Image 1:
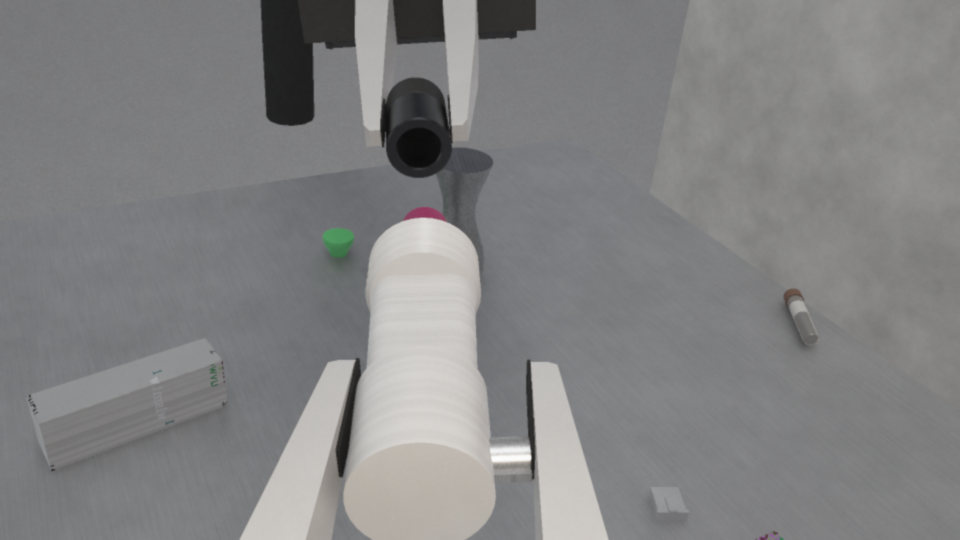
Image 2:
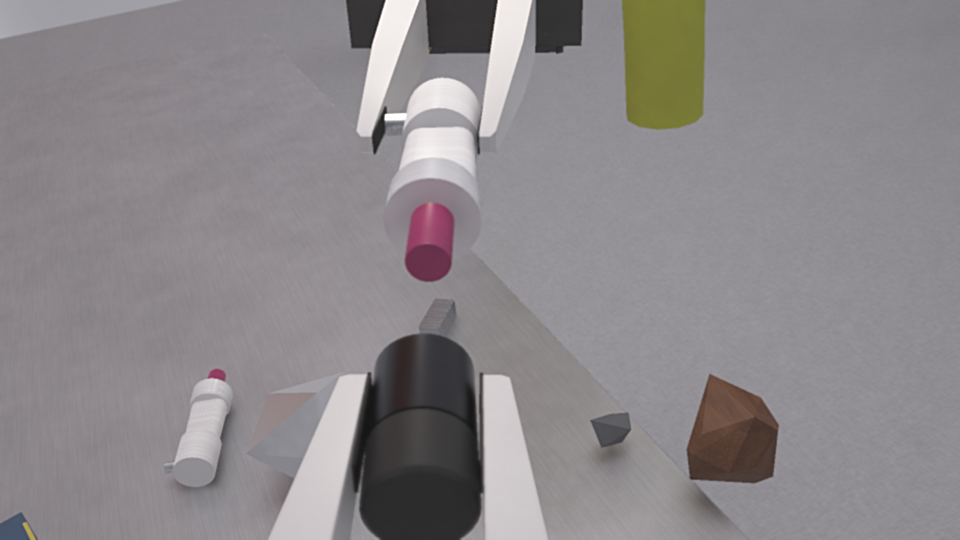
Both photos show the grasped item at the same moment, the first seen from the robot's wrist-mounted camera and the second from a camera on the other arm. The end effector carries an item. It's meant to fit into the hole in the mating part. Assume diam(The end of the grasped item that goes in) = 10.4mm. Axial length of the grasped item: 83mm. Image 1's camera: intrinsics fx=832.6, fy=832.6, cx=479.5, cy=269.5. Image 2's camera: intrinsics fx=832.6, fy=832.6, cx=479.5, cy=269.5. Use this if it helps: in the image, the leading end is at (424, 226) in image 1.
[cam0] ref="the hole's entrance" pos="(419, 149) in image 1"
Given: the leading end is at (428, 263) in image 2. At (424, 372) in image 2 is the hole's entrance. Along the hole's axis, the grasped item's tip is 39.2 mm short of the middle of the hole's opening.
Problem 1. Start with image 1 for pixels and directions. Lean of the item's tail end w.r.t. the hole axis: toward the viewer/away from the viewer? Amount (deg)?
toward, 1°
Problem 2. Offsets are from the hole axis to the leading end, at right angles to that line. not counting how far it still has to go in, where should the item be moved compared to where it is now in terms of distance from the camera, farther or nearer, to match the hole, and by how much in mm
nearer, 1 mm
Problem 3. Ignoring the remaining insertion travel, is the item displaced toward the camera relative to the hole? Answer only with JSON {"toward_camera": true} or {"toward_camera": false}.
{"toward_camera": false}
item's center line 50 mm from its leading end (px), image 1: (422, 359)
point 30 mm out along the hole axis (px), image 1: (423, 201)
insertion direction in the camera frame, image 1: [-0.09, -0.54, 0.84]
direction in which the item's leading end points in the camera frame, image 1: [-0.05, -0.52, 0.85]
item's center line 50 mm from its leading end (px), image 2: (438, 161)
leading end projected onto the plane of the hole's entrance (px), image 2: (425, 378)
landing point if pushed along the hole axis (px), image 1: (419, 154)
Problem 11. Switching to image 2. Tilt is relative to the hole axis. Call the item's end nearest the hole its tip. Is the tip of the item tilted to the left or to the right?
The tip is tilted to the left.
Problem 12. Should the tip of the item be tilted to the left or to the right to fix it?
The tip should be tilted to the right.
